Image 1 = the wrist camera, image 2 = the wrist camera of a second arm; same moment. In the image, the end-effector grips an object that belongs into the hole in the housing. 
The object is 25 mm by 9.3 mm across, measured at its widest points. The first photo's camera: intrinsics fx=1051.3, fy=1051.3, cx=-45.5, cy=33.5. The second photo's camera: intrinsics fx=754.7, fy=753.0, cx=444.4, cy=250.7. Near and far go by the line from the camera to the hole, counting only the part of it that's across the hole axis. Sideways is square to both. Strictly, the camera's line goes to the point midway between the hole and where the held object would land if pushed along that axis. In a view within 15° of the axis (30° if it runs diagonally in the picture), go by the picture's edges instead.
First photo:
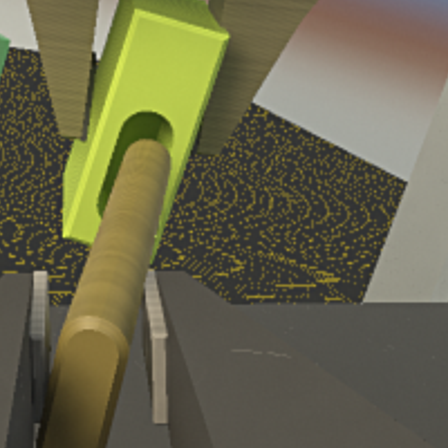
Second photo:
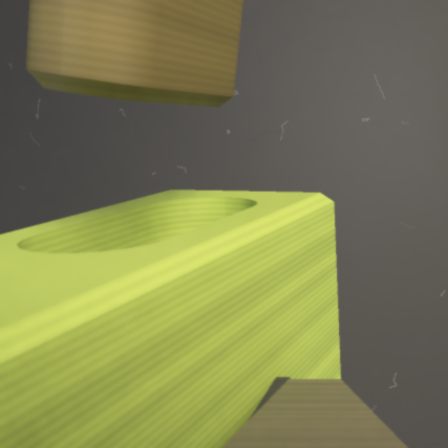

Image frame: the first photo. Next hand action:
Swing the object's rear end 9 deg to the right, pivoting on its tip. Twist it 5 deg clockwise, as seen from its rear end. Shift the object 2 mm nearer to the camera. Then guide it straight in.

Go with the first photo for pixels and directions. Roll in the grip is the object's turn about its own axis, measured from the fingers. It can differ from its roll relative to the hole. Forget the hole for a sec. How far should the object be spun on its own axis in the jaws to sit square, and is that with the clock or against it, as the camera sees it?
14 degrees against the clock

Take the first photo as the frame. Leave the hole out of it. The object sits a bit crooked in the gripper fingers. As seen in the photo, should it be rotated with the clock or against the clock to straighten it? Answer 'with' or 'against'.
against
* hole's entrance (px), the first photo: (134, 171)
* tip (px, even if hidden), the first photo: (139, 195)
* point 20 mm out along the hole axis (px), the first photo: (140, 205)
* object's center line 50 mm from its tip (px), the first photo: (105, 314)
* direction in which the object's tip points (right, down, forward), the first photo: [0.27, -0.22, 0.94]
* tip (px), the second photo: (143, 98)
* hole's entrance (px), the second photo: (154, 219)
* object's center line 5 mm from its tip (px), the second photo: (148, 39)
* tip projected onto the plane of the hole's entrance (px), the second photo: (154, 216)
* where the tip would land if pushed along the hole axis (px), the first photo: (136, 178)
